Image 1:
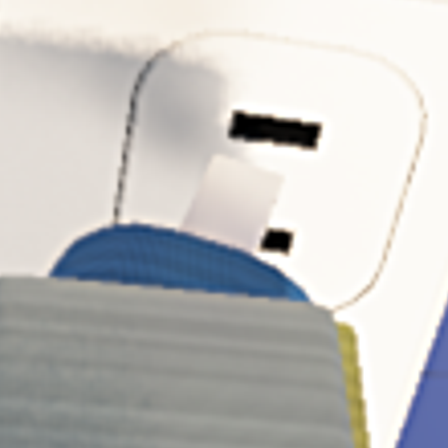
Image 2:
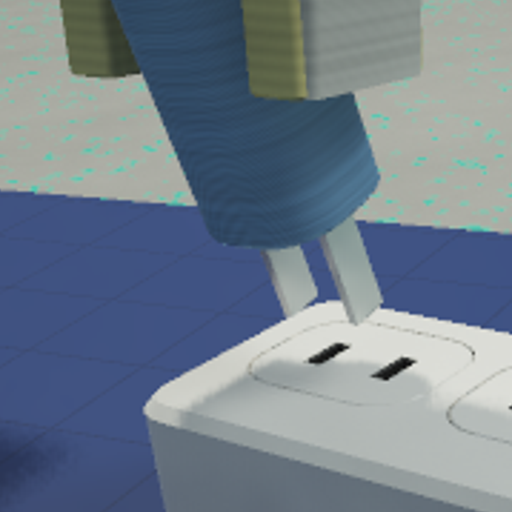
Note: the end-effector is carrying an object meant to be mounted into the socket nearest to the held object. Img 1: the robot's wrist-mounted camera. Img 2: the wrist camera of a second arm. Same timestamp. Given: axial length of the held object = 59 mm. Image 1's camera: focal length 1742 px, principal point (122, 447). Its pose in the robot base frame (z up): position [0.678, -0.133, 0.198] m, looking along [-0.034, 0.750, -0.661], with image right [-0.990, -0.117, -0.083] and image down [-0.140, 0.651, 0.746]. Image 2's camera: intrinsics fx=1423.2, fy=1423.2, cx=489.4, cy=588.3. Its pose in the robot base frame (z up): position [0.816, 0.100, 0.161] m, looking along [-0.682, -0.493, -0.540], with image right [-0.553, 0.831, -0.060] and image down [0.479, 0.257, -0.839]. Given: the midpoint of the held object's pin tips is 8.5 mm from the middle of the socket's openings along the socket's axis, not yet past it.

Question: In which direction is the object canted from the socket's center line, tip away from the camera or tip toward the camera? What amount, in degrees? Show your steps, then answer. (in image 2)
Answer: If it were straight, the object would be seen about 69° from end-on
It's seen about 63° from end-on
Its back end leans 69 - 63 = 6° toward the camera, so its tip points away from the camera
Final answer: away, 6°
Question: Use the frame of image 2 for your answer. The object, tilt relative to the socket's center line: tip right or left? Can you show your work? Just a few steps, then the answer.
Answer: Tip at (334, 311)
30 mm back along its center line: (263, 120)
If it were straight, that would be at (308, 103)
The difference has a component of 45.9 px left
At about 7.43 px/mm, that's 45.9 / 7.43 = 6.2 mm
Its back end leans asin(6.2 / 30) = 12° that way, so its tip points right
Final answer: right
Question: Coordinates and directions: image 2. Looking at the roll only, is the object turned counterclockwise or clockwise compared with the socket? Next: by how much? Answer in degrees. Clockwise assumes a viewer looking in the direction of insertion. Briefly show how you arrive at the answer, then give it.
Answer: Across its tip, its midline runs from (322, 323) to (347, 299)
Matched to the socket, that would run from (322, 323) to (346, 299)
So it's rolled about 1° clockwise
Final answer: clockwise, 1°
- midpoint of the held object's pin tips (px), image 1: (235, 228)
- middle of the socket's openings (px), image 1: (262, 185)
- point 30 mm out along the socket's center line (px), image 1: (251, 429)
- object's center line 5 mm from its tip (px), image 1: (221, 261)
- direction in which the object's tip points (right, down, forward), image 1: [0.29, -0.64, 0.71]
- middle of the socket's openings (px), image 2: (360, 360)
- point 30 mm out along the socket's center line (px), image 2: (337, 162)
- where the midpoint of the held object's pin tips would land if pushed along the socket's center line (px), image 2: (341, 364)
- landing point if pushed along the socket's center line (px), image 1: (239, 166)
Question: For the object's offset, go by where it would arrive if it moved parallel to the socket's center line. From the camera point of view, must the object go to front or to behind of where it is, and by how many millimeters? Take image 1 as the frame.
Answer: To behind, 2.1 mm
